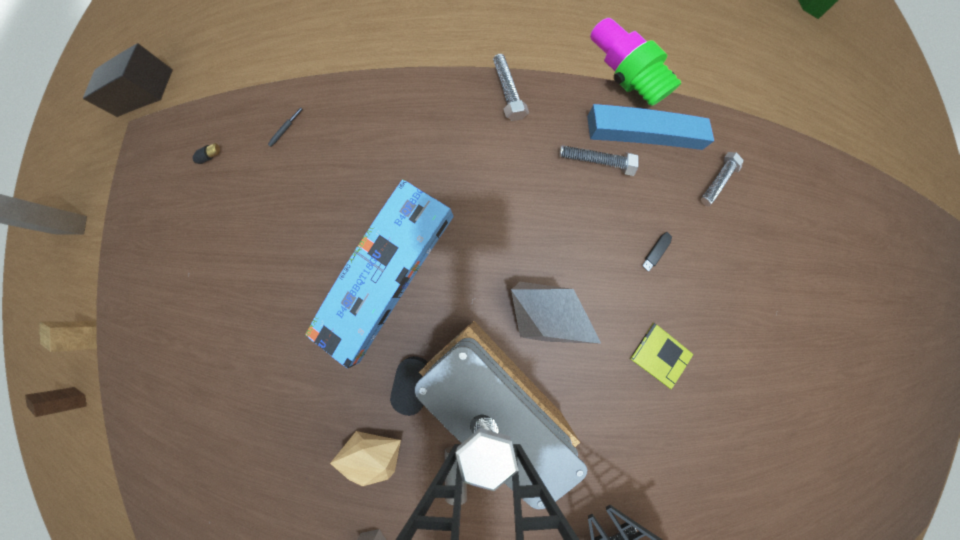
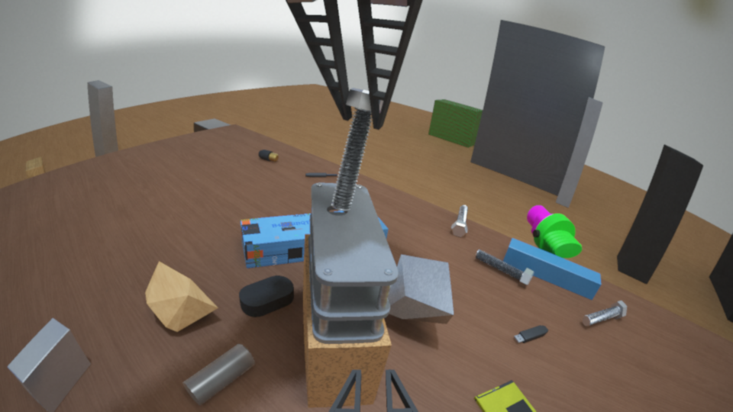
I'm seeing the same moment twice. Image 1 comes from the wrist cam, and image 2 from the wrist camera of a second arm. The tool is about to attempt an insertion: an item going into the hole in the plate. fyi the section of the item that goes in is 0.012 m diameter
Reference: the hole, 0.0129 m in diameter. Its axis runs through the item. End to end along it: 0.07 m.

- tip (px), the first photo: [486, 428]
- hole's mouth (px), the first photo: [482, 425]
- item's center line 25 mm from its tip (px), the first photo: [486, 437]
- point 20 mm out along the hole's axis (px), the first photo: [481, 440]
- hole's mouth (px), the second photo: [337, 210]
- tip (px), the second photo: [340, 207]
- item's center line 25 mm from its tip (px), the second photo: [350, 167]
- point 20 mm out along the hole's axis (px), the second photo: [340, 180]
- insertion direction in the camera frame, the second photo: [-0.13, 0.88, 0.46]
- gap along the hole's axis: 3.0 mm
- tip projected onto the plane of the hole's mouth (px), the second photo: [340, 211]
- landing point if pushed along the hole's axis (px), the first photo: [486, 426]

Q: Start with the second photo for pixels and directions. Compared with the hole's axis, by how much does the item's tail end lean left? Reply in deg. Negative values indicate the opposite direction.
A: -7

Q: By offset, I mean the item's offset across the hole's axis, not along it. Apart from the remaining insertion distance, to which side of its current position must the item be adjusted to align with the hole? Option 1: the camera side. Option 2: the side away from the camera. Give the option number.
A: 2

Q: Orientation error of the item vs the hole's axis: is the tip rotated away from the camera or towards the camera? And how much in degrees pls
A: 8 deg towards
